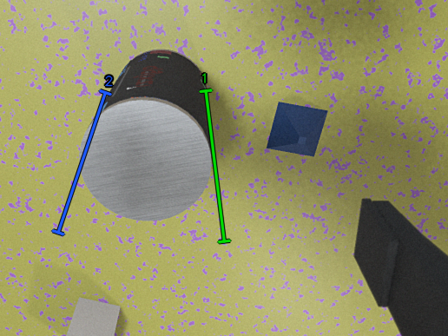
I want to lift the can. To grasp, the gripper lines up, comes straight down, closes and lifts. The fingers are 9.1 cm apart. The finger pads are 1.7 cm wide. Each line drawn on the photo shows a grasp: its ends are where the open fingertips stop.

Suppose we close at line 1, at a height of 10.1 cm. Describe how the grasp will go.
It slips out as the fingers close.
